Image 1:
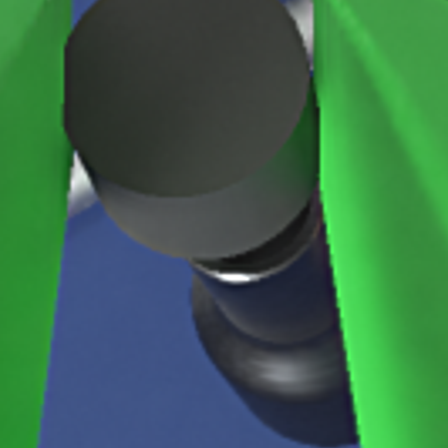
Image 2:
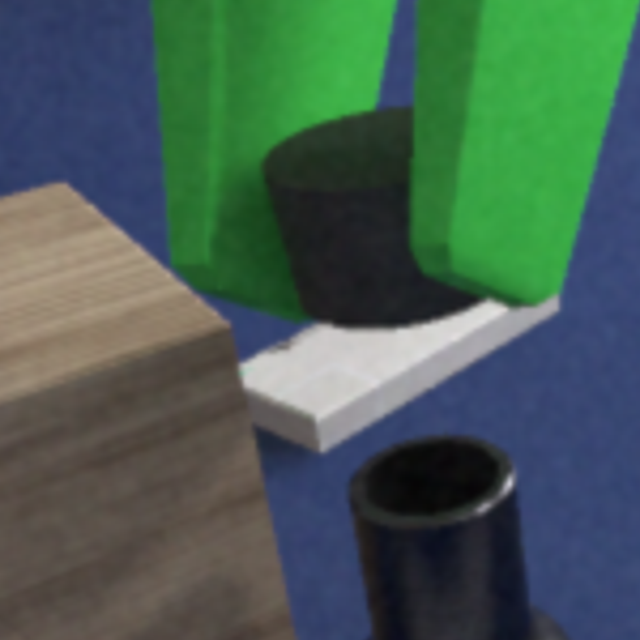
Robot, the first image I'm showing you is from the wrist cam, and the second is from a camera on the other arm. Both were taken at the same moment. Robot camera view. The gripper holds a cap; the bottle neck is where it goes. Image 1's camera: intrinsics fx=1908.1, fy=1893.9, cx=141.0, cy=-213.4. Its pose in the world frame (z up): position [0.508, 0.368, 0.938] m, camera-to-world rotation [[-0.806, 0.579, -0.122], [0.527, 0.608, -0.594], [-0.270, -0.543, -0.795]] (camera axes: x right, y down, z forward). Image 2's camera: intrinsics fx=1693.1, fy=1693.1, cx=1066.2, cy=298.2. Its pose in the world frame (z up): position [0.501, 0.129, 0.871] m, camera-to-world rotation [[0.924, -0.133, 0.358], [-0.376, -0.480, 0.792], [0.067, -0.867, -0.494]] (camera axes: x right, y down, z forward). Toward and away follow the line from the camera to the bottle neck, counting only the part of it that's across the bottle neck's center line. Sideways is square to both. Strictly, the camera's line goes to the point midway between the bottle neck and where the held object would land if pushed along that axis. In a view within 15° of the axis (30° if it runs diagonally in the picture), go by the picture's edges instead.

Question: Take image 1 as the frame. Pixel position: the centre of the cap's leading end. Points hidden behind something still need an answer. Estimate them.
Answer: x=206, y=146

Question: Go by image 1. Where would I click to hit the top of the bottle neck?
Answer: x=244, y=198

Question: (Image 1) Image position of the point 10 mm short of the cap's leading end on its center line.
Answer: x=189, y=100

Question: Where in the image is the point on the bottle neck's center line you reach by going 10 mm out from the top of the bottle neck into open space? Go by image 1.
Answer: x=220, y=159

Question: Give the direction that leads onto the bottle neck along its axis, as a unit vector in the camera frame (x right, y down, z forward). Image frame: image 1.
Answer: [0.27, 0.54, 0.80]

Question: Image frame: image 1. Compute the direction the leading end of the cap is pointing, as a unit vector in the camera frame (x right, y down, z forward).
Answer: [0.17, 0.55, 0.82]

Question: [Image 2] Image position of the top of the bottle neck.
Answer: x=431, y=477

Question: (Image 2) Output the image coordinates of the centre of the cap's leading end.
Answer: x=412, y=281

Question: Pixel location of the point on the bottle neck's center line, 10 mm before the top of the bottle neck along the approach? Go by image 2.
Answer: x=420, y=397

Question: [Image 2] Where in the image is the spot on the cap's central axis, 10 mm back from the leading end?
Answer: x=390, y=191

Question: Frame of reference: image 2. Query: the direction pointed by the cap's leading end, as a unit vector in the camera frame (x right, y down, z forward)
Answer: [0.04, 0.88, 0.47]

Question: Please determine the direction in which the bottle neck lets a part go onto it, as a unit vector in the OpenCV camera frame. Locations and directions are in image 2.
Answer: [-0.07, 0.87, 0.49]

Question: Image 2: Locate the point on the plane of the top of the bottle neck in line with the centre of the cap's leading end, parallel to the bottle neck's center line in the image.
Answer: x=437, y=456

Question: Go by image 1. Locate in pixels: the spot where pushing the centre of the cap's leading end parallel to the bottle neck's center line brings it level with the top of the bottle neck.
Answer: x=259, y=231

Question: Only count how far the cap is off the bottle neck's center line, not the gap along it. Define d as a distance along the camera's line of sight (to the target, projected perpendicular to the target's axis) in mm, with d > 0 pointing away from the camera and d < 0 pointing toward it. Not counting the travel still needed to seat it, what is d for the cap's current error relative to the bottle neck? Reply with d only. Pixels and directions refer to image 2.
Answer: 4

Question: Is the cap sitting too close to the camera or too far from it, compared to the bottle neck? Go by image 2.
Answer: Too far

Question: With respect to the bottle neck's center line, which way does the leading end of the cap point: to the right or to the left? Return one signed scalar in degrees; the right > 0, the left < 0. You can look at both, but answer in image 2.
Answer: 4.8

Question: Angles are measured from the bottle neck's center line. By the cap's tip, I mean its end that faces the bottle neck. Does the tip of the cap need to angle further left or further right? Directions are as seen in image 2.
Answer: Further left

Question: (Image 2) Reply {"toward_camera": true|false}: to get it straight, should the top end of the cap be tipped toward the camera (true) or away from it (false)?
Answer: {"toward_camera": true}

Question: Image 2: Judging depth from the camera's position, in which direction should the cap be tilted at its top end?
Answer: Toward the camera's position

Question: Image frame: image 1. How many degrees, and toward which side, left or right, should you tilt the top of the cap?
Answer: 5.1 degrees, left
